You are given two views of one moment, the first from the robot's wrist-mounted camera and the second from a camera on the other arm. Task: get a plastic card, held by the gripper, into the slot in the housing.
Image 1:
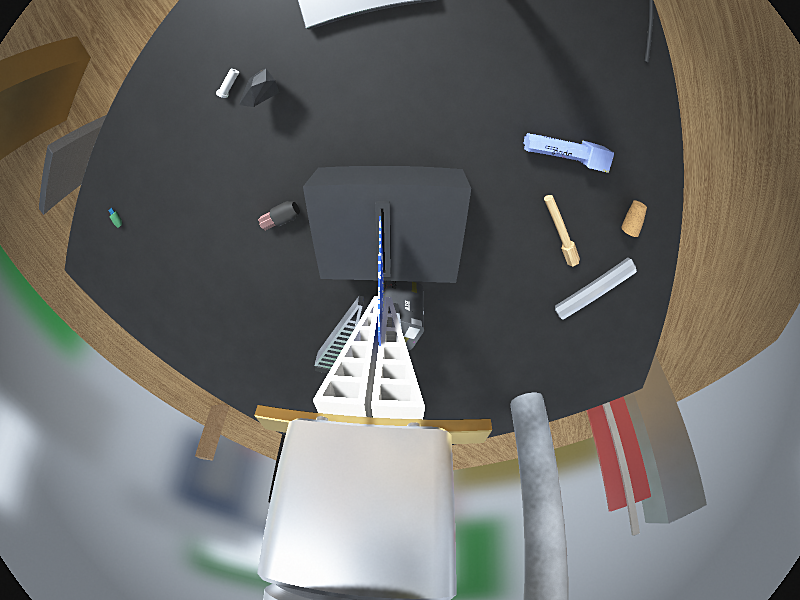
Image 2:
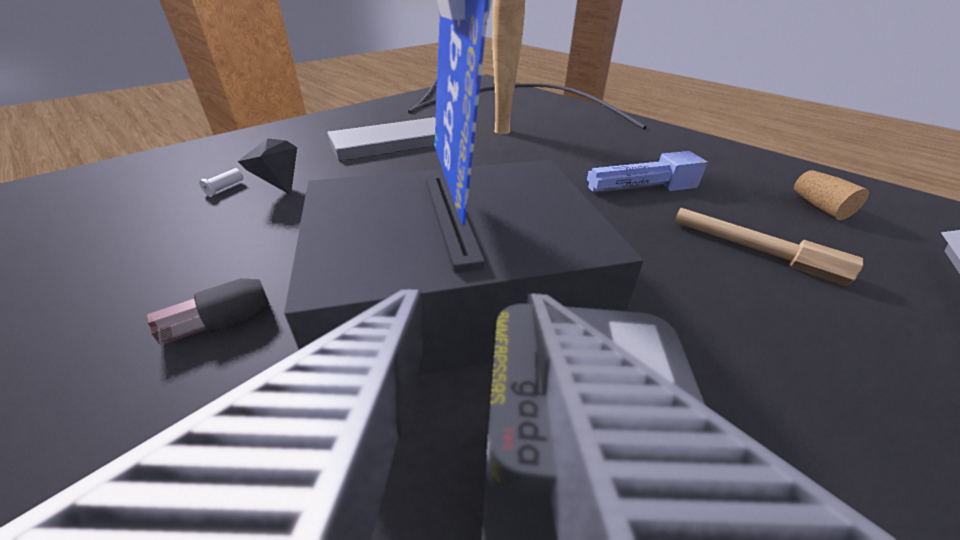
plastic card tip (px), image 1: [381, 249]
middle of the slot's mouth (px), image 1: [383, 243]
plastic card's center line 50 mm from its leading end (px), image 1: [381, 306]
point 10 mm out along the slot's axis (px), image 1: [382, 251]
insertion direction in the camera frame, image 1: [0.04, -0.70, 0.71]
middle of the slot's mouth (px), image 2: [450, 211]
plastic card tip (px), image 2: [447, 180]
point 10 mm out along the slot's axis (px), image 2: [449, 186]
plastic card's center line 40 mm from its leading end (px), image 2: [456, 55]
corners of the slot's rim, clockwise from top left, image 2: [436, 179], [440, 178], [468, 253], [463, 254]
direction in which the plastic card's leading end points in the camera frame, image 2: [-0.11, 0.74, 0.66]
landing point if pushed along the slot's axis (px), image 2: [448, 208]
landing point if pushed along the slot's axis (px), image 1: [382, 240]
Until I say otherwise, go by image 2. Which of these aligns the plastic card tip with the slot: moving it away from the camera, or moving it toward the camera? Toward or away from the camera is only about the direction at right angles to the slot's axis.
toward
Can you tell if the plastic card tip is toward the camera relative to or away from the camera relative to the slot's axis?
away
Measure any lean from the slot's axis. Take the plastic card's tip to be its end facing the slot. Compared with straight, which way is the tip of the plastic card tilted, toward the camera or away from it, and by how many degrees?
Away from the camera, 3°
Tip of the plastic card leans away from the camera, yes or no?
Yes
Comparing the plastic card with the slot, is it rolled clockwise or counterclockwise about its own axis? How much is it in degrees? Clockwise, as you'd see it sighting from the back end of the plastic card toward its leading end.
0°
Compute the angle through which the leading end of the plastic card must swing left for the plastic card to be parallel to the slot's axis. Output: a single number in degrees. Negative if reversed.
-5
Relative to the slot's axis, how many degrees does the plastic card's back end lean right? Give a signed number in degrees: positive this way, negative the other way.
5
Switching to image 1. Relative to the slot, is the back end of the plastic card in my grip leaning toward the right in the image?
Yes
